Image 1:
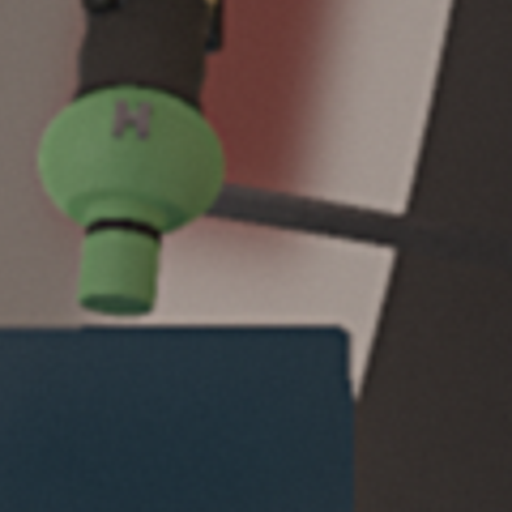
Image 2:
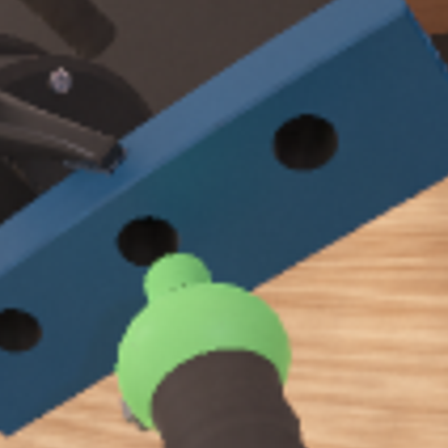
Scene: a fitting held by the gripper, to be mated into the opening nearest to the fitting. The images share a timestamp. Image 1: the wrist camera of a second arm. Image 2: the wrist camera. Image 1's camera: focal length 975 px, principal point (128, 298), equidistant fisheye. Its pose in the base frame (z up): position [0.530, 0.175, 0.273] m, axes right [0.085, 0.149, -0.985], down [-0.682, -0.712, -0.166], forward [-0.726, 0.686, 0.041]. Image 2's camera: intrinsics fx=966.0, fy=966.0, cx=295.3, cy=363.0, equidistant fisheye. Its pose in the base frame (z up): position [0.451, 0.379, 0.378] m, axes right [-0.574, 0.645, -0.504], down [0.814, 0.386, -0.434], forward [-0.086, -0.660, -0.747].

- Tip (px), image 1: (116, 306)
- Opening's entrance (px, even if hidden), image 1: (95, 382)
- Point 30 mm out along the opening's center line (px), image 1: (96, 151)
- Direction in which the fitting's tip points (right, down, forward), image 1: [-0.10, 0.95, -0.30]
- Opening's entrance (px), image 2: (148, 242)
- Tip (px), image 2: (175, 278)
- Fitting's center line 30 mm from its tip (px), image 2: (220, 411)
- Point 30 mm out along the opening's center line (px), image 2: (148, 367)
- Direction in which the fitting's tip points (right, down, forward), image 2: [-0.29, -0.67, 0.69]
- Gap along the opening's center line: 0.0101 m
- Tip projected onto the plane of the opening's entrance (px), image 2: (174, 240)
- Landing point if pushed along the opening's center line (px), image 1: (116, 384)

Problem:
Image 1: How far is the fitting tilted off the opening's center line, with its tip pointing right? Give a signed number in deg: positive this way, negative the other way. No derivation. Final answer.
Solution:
-5.9

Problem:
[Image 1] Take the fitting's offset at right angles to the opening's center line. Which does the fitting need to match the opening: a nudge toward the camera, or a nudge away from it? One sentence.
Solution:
It needs a nudge toward the camera.

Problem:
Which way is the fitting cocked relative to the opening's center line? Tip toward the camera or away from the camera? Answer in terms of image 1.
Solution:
Toward

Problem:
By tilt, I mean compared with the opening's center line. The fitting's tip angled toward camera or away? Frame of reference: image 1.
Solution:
toward
